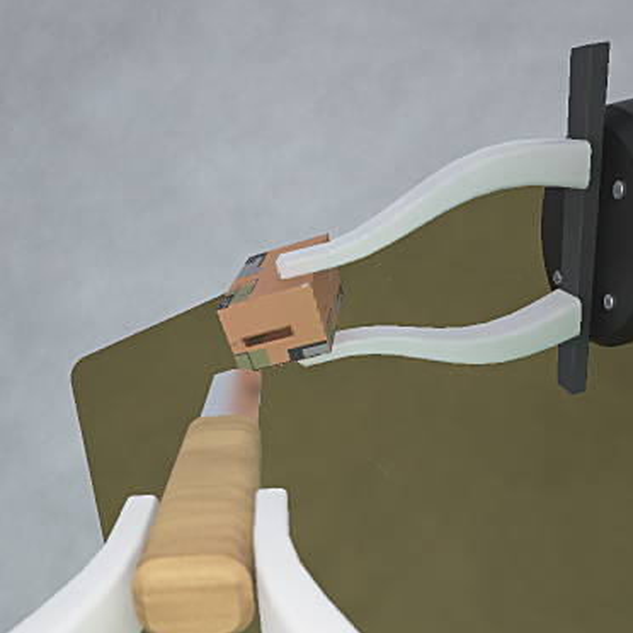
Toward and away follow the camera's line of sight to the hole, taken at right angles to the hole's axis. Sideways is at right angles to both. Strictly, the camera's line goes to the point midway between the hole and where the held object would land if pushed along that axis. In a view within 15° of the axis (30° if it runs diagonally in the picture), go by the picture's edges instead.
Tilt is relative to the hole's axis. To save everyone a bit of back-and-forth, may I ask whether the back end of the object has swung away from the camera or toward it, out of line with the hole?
Toward

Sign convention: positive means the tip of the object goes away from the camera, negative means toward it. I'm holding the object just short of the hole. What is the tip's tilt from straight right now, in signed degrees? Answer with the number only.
14

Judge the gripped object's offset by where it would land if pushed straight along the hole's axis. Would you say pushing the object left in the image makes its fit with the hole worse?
Yes

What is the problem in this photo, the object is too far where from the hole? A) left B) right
A

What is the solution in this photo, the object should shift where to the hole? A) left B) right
B

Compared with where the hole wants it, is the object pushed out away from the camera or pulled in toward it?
Pushed out

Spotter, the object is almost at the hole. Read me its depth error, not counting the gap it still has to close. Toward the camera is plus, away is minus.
-12.1 mm

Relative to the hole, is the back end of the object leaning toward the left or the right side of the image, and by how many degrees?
Toward the right side, 3 degrees

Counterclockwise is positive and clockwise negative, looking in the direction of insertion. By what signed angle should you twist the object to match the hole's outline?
+14°

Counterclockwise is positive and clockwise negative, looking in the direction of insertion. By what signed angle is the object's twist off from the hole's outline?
-14°

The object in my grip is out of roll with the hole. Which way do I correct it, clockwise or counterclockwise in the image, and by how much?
Counterclockwise, by 14°.
